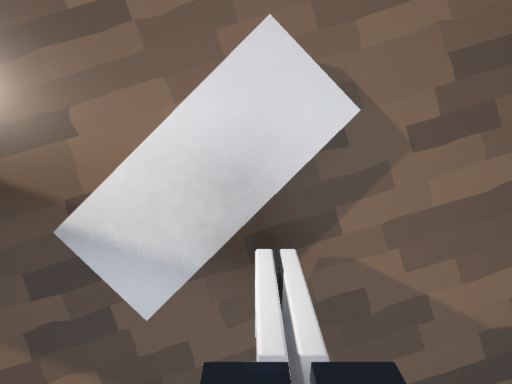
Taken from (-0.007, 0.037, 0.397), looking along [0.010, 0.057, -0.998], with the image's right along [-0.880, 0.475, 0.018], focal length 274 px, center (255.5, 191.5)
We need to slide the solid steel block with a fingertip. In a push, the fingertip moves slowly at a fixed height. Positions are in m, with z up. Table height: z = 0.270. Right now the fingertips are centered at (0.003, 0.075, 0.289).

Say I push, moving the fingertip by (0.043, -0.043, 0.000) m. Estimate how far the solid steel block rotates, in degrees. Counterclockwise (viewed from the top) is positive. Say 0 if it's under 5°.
-35

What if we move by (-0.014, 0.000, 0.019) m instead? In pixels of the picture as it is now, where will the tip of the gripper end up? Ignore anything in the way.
(316, 273)

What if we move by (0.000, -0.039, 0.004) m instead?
(227, 189)

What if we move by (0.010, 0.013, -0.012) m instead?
(267, 298)
